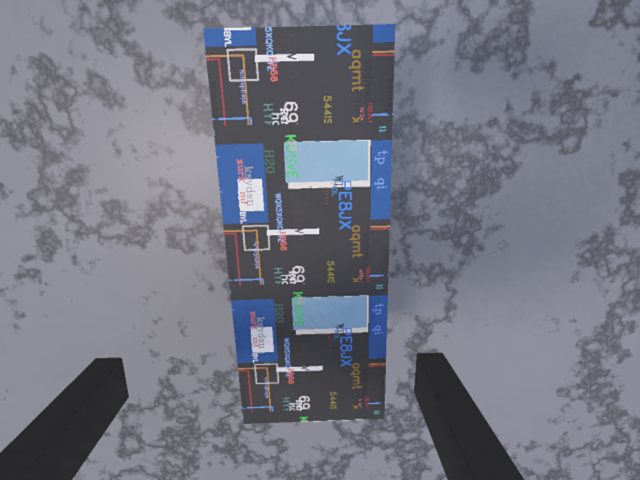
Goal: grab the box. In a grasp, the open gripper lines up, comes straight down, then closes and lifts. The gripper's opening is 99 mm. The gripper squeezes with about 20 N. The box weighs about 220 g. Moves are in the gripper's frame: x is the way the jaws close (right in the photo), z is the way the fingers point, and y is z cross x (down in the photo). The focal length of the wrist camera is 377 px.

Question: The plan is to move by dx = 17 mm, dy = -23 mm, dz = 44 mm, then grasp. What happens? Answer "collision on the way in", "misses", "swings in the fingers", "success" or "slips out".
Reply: success

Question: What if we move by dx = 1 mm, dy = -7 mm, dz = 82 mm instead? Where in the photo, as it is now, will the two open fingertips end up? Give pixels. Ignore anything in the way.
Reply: [196, 271] and [378, 269]
